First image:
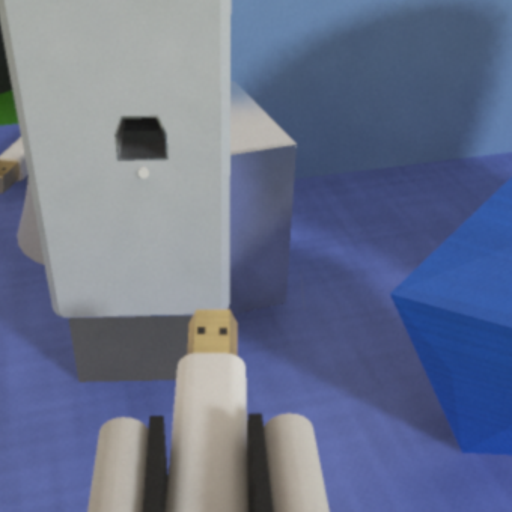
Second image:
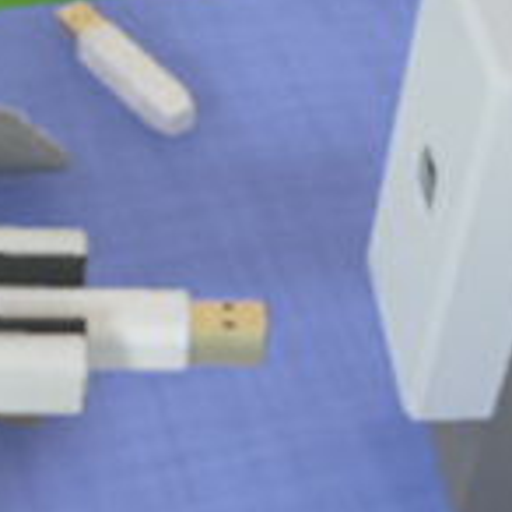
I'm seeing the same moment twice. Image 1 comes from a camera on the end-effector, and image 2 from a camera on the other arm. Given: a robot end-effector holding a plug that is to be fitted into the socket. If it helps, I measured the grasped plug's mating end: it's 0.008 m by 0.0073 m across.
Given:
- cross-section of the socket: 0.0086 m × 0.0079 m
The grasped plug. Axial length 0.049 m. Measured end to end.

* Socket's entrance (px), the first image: (141, 138)
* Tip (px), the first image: (213, 325)
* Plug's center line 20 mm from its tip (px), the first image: (210, 414)
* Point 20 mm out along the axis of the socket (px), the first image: (134, 193)
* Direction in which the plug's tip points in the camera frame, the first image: [0.03, -0.60, 0.80]
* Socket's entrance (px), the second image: (427, 175)
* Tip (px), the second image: (261, 331)
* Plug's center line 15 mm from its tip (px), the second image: (167, 329)
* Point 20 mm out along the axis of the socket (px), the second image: (304, 176)
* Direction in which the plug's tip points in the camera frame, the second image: [1.00, 0.03, 0.07]
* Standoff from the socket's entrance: 26.0 mm
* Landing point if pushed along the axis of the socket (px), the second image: (420, 328)
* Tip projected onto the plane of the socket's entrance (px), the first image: (209, 240)
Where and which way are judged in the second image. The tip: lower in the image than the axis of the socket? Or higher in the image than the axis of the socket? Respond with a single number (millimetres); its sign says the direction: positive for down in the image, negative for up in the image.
23.9
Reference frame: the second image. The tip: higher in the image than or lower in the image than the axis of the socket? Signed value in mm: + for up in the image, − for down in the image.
-23.9
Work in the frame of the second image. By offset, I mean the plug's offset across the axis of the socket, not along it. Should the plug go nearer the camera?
Yes
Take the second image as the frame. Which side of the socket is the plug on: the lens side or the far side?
the far side
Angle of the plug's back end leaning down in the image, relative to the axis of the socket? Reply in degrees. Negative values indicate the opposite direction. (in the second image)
-1.7
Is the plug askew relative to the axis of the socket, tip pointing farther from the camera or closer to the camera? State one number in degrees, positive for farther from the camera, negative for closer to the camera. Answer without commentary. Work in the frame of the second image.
-2.0
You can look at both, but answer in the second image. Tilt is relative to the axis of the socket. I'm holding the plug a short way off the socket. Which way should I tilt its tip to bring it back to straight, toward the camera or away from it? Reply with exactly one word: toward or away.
away
